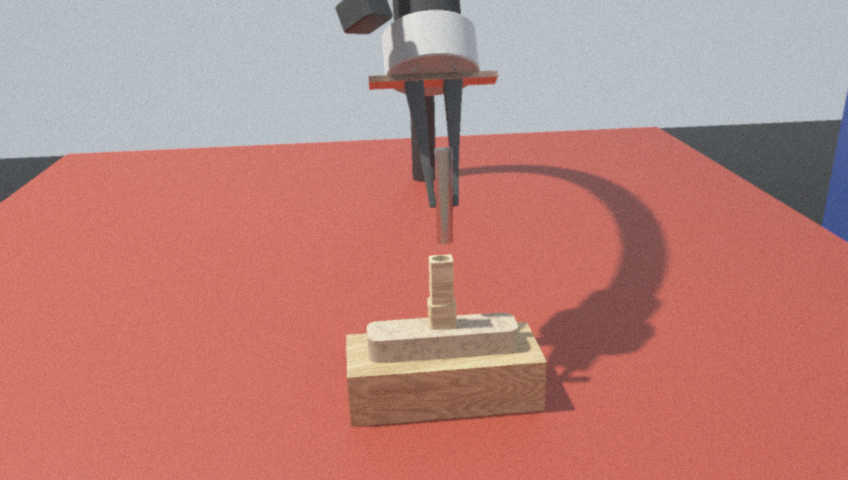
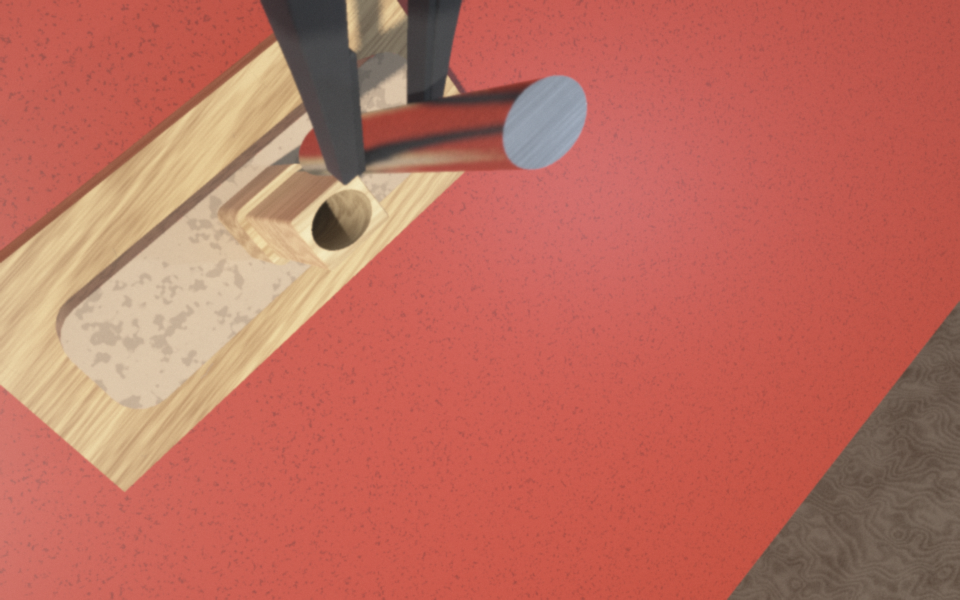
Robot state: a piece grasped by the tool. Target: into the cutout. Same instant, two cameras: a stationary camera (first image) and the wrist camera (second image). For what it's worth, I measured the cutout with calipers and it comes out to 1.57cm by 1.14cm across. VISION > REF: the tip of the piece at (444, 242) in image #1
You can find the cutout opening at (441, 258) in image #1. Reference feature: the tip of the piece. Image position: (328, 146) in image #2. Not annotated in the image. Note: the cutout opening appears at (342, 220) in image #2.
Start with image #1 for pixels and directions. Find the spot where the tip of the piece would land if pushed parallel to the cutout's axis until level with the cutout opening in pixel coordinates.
(445, 250)

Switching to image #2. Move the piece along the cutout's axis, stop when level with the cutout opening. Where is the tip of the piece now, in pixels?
(315, 148)

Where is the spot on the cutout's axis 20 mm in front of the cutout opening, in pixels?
(378, 223)

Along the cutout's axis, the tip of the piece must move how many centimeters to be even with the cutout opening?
0.78 cm

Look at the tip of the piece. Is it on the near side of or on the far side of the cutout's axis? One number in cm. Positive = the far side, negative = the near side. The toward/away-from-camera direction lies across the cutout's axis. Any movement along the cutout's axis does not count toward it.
-0.56

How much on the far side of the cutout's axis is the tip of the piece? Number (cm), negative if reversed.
-0.56

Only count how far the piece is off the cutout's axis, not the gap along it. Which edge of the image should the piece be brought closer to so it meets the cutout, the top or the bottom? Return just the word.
bottom

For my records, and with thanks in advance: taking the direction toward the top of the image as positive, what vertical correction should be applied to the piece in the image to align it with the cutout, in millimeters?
-15.2 mm

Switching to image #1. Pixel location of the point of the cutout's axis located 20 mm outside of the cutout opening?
(440, 235)

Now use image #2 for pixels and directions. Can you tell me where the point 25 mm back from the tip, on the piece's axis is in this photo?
(375, 141)

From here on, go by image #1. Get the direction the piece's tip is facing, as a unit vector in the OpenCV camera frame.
[0.03, 0.93, 0.37]

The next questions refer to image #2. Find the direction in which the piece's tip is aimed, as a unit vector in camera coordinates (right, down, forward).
[-0.49, -0.13, 0.86]

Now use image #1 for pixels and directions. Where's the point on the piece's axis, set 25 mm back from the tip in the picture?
(444, 213)

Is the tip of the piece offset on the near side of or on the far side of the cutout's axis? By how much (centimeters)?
1.59 cm to the far side

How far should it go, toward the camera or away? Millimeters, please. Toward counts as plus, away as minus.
+15.9 mm

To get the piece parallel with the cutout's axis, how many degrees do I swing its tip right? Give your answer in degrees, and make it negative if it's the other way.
0.0

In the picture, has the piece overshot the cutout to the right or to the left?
It has overshot to the right.

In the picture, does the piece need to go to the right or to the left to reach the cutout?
It needs to go to the left.
